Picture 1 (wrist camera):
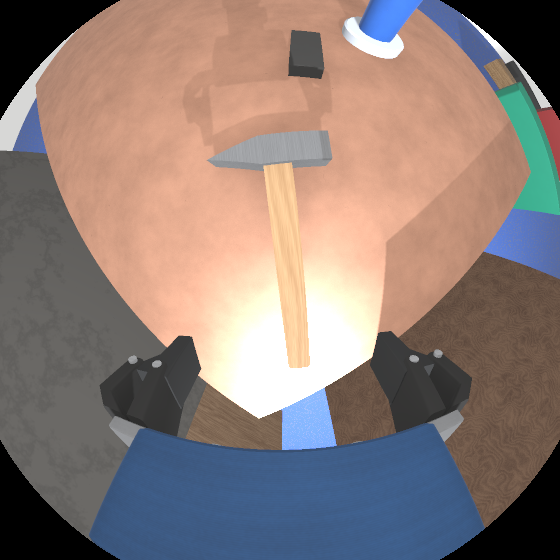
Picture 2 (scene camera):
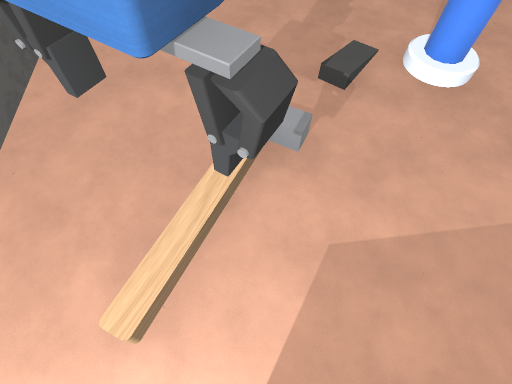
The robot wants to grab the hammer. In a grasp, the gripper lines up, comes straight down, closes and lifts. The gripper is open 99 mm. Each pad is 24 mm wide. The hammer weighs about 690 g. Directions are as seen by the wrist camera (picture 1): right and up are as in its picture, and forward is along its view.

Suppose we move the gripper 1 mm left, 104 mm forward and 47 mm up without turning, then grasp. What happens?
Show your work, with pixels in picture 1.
Open fingertips: (234, 274) and (329, 272)
Their height above the table: 14 mm
Way in: clear.
The fingers overlap it by 8 mm from their tips.
Width at the pads: 26 mm
Once gripped, the pads press on it head-on.
Weight: about 690 g
Center of mass: (281, 165), 108 mm horizontally from the middle of where it's gripped
That's more twist than the pads can resist.
Answer: It swings in the fingers, since they grip too far from its center of mass.

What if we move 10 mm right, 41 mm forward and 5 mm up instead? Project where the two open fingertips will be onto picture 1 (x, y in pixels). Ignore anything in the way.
(230, 328) and (363, 324)

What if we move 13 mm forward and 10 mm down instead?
(206, 361) and (363, 358)
